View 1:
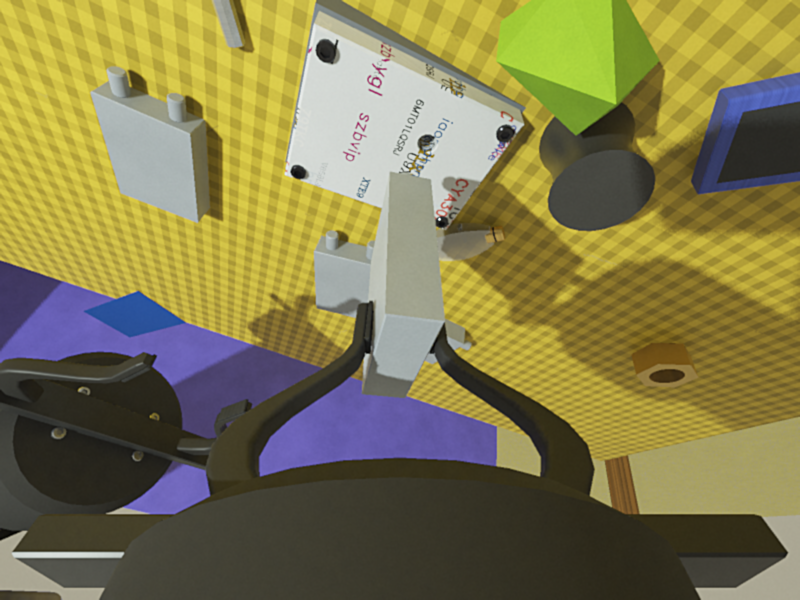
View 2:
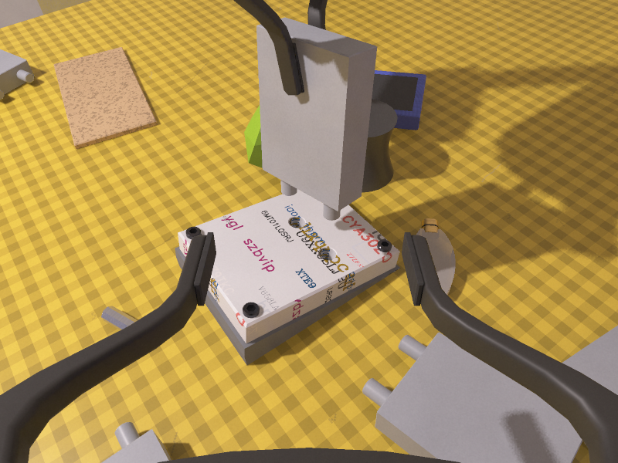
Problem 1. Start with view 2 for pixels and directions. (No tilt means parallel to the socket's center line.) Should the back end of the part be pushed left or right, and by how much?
Right, 4°
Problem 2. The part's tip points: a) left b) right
b
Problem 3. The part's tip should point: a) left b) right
a
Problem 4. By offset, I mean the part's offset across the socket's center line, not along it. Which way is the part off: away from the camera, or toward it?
toward
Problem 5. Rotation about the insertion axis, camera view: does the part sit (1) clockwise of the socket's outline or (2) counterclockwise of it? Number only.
2
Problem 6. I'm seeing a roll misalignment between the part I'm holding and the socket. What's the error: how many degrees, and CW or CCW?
11° CCW
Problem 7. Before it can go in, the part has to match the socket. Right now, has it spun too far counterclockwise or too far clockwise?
counterclockwise
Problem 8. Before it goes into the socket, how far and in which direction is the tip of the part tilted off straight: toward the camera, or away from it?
4° toward the camera
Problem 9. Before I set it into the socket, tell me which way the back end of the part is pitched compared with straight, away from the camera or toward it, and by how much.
Away from the camera by 4°
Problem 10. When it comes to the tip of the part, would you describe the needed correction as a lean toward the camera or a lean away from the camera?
Away
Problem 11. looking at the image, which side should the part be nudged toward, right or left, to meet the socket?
right
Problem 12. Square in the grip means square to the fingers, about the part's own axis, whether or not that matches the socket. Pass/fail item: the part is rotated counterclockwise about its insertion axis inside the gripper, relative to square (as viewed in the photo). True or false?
False
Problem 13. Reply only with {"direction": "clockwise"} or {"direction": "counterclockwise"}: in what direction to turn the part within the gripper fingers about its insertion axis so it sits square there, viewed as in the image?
{"direction": "counterclockwise"}
